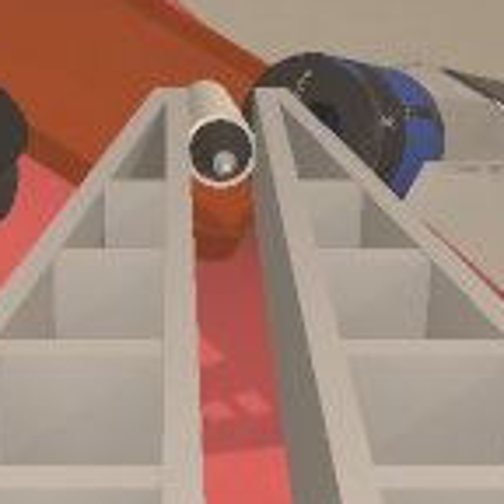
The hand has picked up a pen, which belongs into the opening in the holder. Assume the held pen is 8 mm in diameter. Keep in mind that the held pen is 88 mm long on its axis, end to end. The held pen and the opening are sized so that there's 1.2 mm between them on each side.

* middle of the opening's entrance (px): (319, 125)
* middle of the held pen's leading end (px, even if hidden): (204, 102)
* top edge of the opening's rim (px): (322, 100)
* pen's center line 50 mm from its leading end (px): (214, 131)
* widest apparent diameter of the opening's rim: 50 px
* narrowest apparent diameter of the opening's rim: 45 px
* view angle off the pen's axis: 4°
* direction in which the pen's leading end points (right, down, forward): [-0.01, -0.10, 1.00]
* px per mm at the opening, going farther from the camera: 4.4
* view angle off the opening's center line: 25°
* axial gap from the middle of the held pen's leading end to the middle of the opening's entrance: 68 mm
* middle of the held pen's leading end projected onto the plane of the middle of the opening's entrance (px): (371, 124)
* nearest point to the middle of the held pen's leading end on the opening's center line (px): (143, 104)
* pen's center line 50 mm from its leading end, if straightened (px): (11, 78)
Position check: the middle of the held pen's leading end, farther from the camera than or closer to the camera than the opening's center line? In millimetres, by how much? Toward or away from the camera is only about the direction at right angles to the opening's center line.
closer, 12 mm
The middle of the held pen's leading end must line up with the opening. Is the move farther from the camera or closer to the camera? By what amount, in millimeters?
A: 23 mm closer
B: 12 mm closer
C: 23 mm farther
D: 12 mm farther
D
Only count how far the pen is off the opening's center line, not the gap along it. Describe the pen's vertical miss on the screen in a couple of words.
Too far up
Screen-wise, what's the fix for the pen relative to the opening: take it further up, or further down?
Take it further down on the screen.
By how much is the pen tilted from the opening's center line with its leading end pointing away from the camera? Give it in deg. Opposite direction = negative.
32
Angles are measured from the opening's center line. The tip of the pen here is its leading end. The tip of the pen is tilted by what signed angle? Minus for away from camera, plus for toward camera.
-32°
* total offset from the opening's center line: 12 mm
